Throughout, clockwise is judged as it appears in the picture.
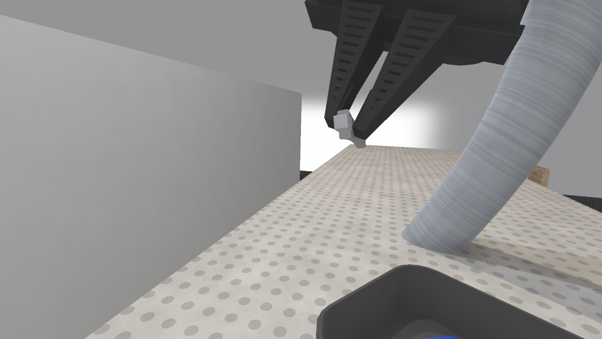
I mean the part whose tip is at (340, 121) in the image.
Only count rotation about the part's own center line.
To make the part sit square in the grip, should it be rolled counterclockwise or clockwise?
clockwise
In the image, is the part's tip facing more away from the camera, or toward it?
toward
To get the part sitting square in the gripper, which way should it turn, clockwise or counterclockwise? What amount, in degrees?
27.5° clockwise
